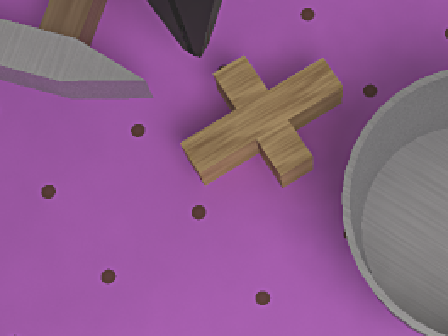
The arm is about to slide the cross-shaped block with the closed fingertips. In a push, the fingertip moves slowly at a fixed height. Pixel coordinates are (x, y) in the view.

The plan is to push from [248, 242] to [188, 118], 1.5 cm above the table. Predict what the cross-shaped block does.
It slides, and turns clockwise by about 40° (seen from above).
